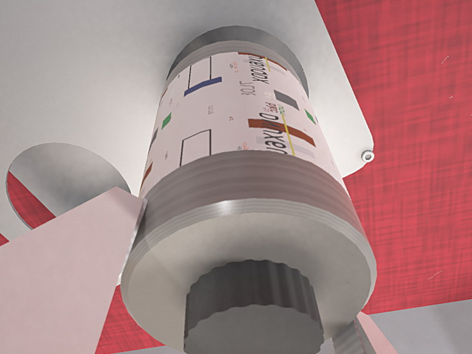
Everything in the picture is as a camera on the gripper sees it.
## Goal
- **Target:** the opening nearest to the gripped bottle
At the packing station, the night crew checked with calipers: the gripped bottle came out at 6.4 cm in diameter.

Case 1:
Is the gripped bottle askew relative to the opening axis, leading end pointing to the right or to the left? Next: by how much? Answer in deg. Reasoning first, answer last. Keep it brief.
Leading end at (233,113)
50 mm back along its center line: (239,181)
If it were straight, that would be at (232,164)
The difference has a component of 7.2 px to the right
At about 2.93 px/mm, that's 7.2 / 2.93 = 2.5 mm
Its back end leans asin(2.5 / 50) = 3° that way, so its leading end points to the left
Answer: 3° left
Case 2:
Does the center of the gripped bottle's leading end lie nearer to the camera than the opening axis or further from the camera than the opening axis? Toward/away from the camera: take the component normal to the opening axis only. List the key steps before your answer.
Leading end at (233,113), opening at (236,104)
Gap along the axis ≈ 7.2 mm
Pushed straight in, it lands at (233,108)
Its miss has a component of 3.9 px further from the camera
Scale that way ≈ 2.15 px/mm
Offset = 3.9 / 2.15 = 1.8 mm
Answer: further
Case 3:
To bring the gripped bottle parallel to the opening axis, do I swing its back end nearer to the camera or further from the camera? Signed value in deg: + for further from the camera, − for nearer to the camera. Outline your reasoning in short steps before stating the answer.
Leading end at (233,113)
50 mm back along its center line: (239,181)
If it were straight, that would be at (232,164)
The difference has a component of 18.4 px further from the camera
At about 2.61 px/mm, that's 18.4 / 2.61 = 7.0 mm
Its back end leans asin(7.0 / 50) = 8° that way, so its leading end points nearer to the camera
Answer: -8
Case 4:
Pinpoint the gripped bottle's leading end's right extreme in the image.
(300,112)
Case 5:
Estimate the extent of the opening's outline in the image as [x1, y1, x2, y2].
[164, 26, 308, 168]
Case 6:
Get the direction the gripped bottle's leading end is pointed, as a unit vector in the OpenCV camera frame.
[-0.05, -0.66, 0.75]
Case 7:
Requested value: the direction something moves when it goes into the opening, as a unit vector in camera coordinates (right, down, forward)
[0.00, -0.55, 0.84]
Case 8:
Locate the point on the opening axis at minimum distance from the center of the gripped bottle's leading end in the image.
(236,109)
